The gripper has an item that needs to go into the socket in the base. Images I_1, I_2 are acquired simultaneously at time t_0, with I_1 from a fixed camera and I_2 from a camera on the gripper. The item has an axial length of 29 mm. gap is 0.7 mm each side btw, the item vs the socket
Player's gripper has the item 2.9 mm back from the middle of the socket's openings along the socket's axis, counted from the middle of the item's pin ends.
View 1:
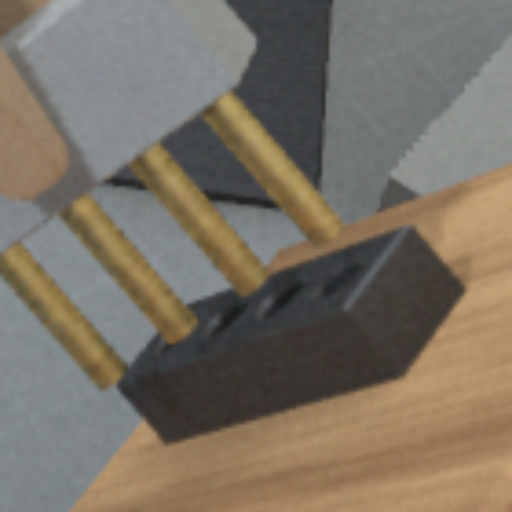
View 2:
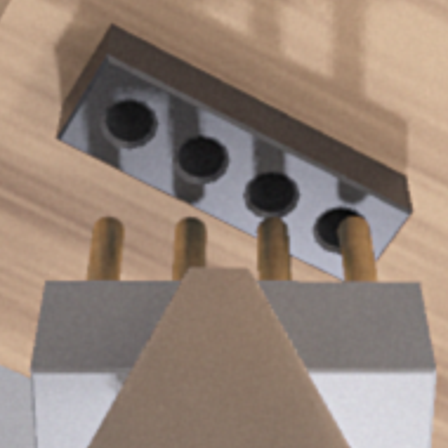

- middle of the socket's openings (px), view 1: [254, 306]
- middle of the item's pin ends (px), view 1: [218, 307]
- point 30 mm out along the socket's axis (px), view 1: [26, 41]
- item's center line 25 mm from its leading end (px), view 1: [25, 83]
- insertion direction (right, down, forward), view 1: [0.65, 0.76, 0.08]
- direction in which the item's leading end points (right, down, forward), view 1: [0.65, 0.76, 0.08]
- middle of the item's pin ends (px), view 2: [231, 230]
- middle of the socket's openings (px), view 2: [236, 177]
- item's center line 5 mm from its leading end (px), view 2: [231, 258]
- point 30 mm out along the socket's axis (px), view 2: [238, 362]
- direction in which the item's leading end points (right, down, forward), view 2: [0.00, -0.45, 0.89]
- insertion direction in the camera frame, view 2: [0.00, -0.45, 0.89]
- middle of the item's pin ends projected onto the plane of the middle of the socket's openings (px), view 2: [231, 214]
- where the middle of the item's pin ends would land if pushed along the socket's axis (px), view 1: [241, 333]
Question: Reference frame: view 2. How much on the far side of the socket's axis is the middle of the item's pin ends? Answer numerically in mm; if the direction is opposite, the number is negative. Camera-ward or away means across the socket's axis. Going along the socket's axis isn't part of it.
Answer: +4.2
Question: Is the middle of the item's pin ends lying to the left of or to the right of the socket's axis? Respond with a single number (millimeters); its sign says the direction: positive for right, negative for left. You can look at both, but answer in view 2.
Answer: -0.5
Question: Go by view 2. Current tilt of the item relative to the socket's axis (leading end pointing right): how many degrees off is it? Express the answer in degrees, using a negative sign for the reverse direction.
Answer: 0
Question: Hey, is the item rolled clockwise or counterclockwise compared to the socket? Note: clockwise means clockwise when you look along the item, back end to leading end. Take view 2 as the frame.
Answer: counterclockwise
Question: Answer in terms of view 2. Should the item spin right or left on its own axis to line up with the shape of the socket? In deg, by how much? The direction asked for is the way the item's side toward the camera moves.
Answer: right, 30°
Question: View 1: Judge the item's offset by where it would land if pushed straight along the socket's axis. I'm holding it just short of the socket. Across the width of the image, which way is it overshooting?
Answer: To the left.
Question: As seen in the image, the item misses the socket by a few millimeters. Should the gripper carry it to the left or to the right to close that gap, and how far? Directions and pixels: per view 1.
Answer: To the right, 2.3 mm
